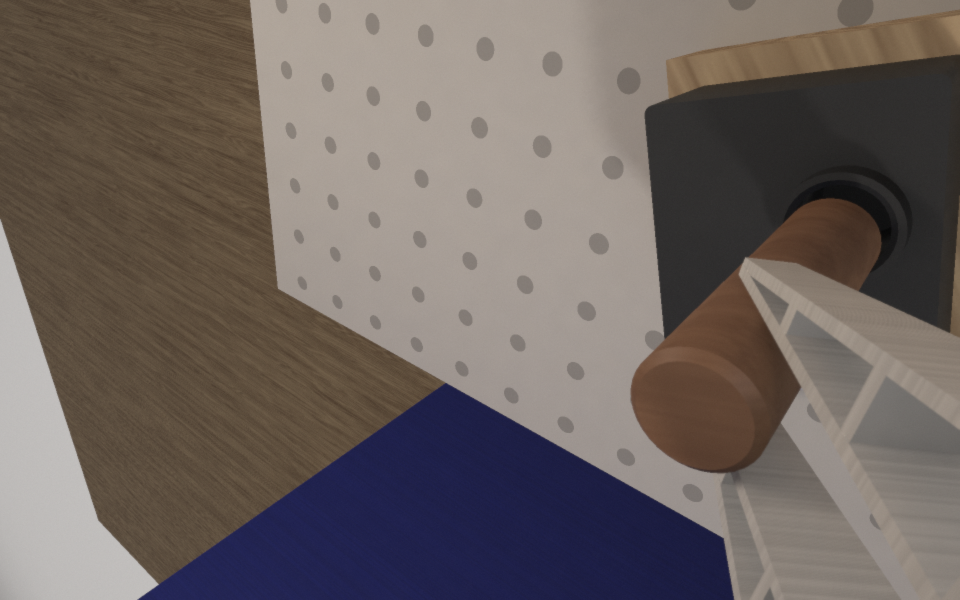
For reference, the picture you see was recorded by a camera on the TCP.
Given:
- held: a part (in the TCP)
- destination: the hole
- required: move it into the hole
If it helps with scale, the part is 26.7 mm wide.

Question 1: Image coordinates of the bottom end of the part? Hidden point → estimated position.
(831, 240)
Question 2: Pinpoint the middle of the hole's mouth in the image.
(837, 231)
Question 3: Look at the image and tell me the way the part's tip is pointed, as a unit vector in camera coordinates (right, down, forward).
[0.61, -0.37, 0.70]
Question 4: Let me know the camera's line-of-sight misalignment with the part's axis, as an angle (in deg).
21°
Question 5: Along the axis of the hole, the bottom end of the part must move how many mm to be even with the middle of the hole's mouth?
7.6 mm
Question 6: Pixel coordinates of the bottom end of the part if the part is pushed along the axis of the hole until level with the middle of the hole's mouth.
(837, 232)
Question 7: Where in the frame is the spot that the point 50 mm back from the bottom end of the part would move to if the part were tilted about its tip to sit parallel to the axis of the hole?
(782, 301)
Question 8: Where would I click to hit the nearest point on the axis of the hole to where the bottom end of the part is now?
(831, 238)
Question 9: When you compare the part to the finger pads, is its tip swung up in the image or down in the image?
up
